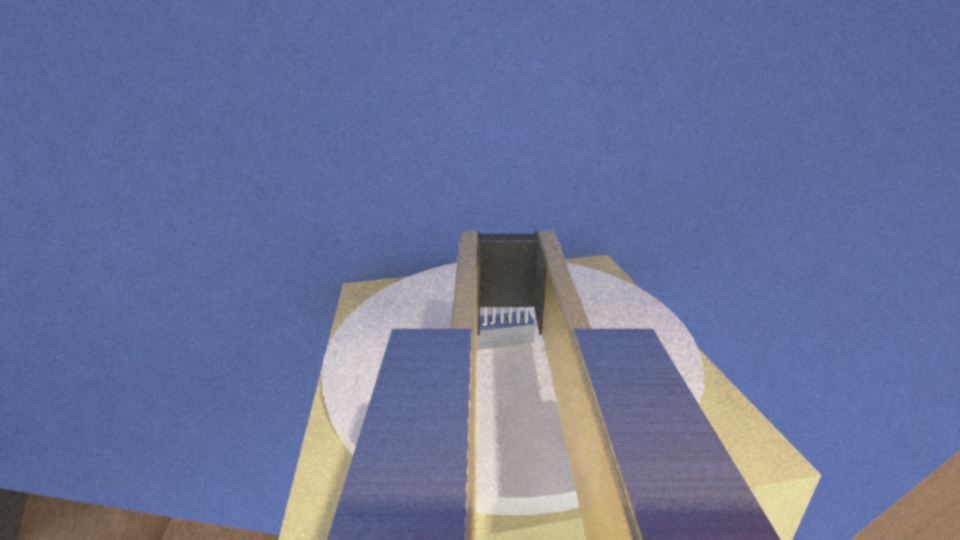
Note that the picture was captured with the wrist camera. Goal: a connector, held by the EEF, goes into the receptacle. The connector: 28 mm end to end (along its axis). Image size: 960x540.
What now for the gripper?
Tilt the connector's back end 3° to the left, pivoting on its tip. Roll it 9° anticlockwise, as seen from its back end. Move the connector 0.6 mm to the left and 3.1 mm further from the camera. Then push it straight in.

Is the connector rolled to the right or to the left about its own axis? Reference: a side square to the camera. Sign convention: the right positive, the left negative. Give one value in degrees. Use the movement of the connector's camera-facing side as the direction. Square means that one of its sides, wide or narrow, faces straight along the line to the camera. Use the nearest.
4

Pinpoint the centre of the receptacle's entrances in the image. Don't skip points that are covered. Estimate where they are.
(503, 320)

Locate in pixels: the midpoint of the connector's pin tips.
(505, 320)

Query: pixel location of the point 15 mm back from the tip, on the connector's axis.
(507, 278)

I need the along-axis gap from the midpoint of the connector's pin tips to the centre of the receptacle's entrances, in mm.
2.1

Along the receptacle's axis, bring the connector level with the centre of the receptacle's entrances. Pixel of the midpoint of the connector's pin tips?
(505, 325)
